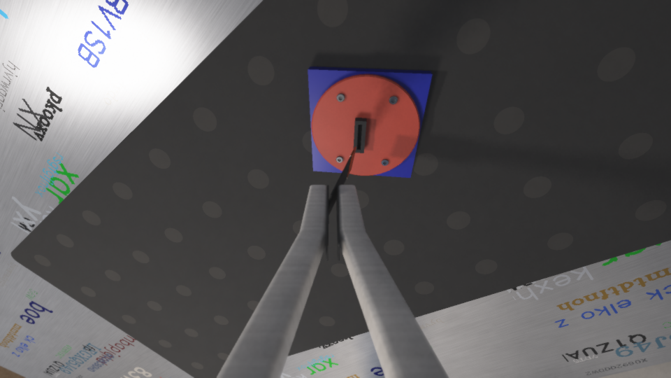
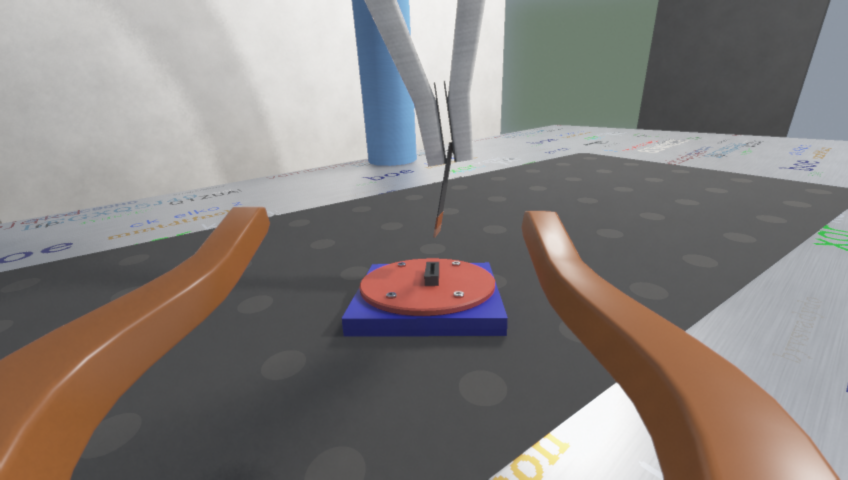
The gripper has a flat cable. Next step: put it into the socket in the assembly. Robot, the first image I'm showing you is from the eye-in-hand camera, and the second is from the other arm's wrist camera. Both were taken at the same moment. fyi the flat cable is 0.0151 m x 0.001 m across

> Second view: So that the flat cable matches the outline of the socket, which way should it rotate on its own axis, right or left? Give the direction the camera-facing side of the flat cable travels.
Right
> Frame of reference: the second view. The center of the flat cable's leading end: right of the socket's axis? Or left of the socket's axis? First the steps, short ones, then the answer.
Tip at [436, 233], socket at [432, 268]
Gap along the axis ≈ 16.2 mm
Pushed straight in, it lands at [437, 265]
Its miss has a component of 5.6 px right
Scale that way ≈ 2.02 px/mm
Offset = 5.6 / 2.02 = 2.8 mm
=> Right
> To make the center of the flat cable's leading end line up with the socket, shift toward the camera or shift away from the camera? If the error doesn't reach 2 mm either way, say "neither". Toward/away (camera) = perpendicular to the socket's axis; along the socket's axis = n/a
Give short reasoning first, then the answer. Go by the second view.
The second view: tip at [436, 233], socket at [432, 268]
The first view: tip at [353, 158], socket at [359, 137]
Let g be the gap along the axis, d the offset away from the second view's camera, and s the offset to the right in the second view
s ≈ 2.8 mm
In the second view it looks 16.8 mm out along the axis: 0.94 g + 0.34 d = 16.8
In the first view it looks 11.6 mm out along the axis: 0.45 g + 0.89 d + 0.06 s = 11.6
Solving: g = 16.2 mm, d = 4.7 mm
=> Toward
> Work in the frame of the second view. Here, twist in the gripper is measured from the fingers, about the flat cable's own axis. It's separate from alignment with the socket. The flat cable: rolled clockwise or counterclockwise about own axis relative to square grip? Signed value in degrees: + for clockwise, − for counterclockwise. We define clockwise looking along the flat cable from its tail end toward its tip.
+9
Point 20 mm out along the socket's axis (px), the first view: [357, 154]
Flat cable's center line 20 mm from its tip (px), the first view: [343, 177]
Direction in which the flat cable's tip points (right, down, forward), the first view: [0.29, -0.58, 0.76]
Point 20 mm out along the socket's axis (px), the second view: [430, 228]
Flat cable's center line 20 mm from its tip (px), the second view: [443, 193]
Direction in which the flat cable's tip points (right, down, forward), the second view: [-0.15, 0.95, 0.27]
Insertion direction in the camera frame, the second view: [0.03, 0.96, 0.27]
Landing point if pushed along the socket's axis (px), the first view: [354, 144]
